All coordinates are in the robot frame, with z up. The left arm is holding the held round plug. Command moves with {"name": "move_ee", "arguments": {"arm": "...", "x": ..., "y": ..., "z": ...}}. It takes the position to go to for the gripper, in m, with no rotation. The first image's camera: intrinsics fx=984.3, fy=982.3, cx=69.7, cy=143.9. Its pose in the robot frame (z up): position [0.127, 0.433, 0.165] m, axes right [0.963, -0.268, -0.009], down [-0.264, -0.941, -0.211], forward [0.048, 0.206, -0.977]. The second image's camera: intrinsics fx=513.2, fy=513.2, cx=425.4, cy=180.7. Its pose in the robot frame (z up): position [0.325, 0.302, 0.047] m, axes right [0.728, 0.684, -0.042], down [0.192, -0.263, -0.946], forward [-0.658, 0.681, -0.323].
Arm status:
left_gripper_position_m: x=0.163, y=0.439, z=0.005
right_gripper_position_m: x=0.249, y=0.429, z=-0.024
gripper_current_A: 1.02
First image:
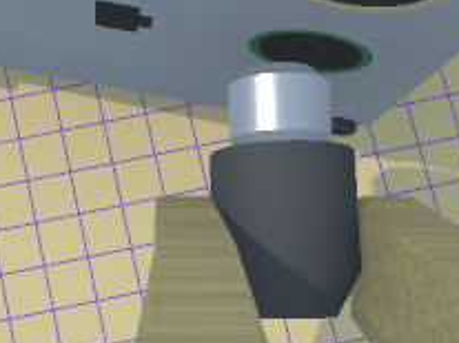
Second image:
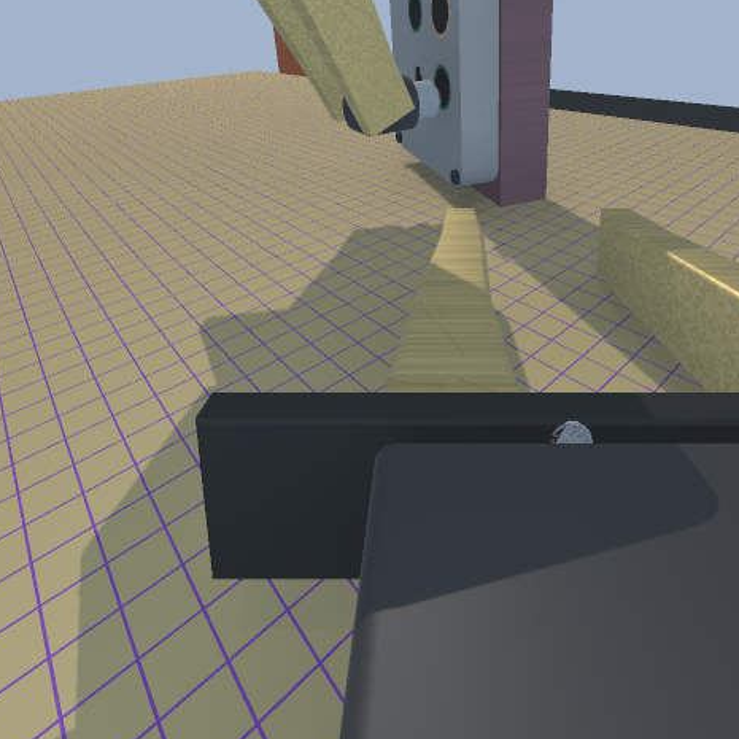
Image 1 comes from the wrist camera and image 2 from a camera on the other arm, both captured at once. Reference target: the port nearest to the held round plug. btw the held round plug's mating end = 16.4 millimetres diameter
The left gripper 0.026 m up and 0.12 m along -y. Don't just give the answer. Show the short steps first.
Now at x=0.163, y=0.439, z=0.005
Move by x=0.000, y=-0.120, z=0.026
x: 0.163 + 0.000 = 0.163
y: 0.439 - 0.120 = 0.319
z: 0.005 + 0.026 = 0.031
So: {"name": "move_ee", "arguments": {"arm": "left", "x": 0.163, "y": 0.319, "z": 0.031}}

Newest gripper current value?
1.02 A
